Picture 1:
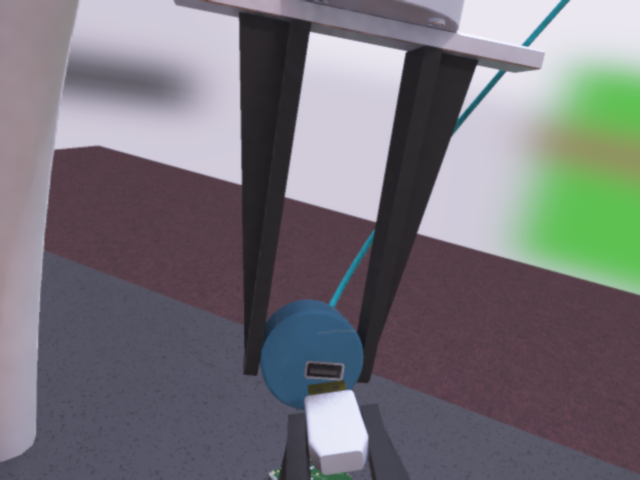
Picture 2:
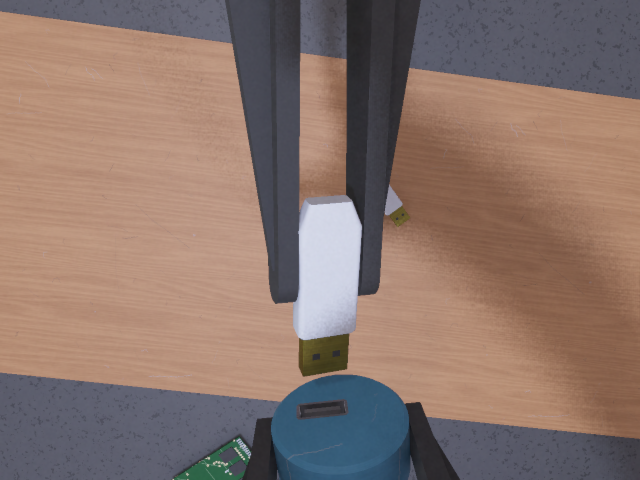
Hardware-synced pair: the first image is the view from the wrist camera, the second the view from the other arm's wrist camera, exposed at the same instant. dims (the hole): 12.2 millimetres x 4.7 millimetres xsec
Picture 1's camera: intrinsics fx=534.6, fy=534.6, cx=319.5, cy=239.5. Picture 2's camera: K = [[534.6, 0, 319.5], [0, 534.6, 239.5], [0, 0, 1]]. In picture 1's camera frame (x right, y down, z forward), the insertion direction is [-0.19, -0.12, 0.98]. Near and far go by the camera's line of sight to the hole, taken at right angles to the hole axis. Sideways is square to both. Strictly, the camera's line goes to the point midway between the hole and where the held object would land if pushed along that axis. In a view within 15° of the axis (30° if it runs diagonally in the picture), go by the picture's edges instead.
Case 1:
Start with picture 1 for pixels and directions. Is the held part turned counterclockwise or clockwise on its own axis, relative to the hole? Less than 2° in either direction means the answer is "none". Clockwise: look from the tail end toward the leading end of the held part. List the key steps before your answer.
Across its leading end, its midline runs from (308,391) to (345,386)
Matched to the hole, that would run from (308,386) to (345,390)
So it's rolled about 15° counterclockwise
Answer: Counterclockwise
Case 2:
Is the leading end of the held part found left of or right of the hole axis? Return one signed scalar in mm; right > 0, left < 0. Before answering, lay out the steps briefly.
Leading end at (326,388), hole at (324,370)
Gap along the axis ≈ 11.9 mm
Pushed straight in, it lands at (319,375)
Its miss has a component of 6.2 px left
Scale that way ≈ 2.93 px/mm
Offset = 6.2 / 2.93 = 2.1 mm
Answer: -2.1
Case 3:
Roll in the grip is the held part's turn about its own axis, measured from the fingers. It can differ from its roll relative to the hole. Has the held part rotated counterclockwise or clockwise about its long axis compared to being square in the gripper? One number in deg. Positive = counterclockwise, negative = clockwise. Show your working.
Across its leading end, its midline runs from (308,391) to (345,386)
Square in the fingers, that would run from (308,391) to (345,386)
So it's rolled about 0°
Answer: 0
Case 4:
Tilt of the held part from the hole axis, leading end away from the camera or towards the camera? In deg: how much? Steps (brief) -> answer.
If it were straight, the held part would be seen about 25° from end-on
It's seen about 22° from end-on
Its tail end leans 25 - 22 = 3° towards the camera, so its leading end points away from the camera
Answer: Away, 3°
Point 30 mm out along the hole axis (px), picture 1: (344,407)
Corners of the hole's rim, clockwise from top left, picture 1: (308,362), (342,365), (340,378), (306,376)
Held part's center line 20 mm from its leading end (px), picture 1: (332,415)
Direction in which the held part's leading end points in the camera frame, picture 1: [-0.07, -0.10, 0.99]
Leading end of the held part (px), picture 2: (322,368)
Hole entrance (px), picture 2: (322,409)
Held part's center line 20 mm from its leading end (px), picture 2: (325,301)
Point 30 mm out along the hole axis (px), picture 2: (310,312)
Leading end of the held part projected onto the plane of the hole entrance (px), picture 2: (327,404)
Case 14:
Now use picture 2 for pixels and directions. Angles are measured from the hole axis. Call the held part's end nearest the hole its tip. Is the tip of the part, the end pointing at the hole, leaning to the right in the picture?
No
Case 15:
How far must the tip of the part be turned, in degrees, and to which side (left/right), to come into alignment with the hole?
7 degrees, right
